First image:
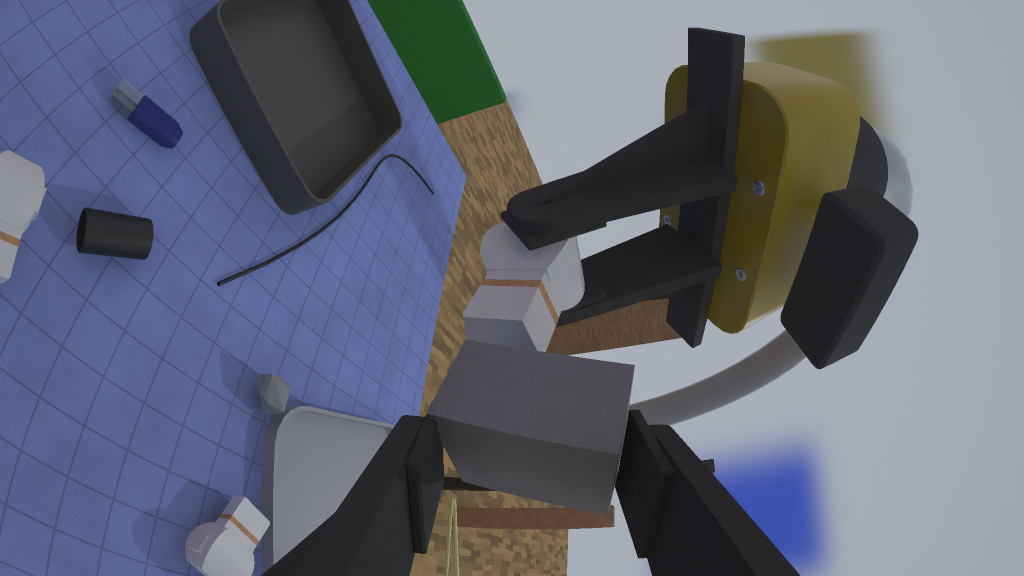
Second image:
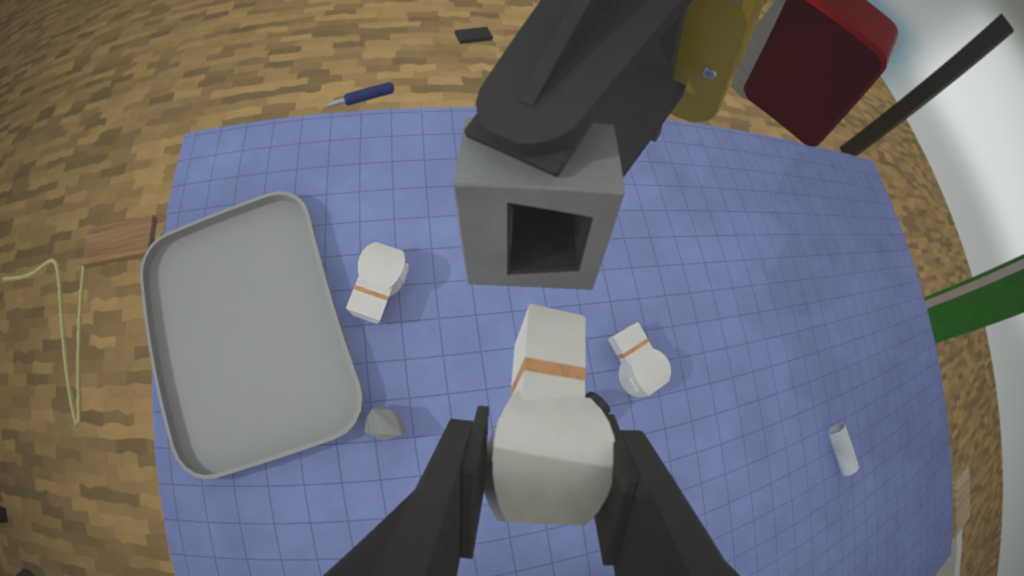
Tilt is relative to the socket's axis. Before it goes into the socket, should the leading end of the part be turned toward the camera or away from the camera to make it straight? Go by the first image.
away

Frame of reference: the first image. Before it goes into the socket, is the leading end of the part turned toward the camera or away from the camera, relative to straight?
toward

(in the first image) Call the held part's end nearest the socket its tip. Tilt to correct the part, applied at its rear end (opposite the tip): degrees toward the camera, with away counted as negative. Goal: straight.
2°

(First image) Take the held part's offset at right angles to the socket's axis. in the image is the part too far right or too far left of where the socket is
too far left

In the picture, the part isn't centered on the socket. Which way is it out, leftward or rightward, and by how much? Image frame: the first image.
Leftward, 16.7 mm

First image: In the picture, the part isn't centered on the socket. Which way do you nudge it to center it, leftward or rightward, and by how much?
Rightward, 16.7 mm

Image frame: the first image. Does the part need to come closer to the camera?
Yes.

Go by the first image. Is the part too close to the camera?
No.
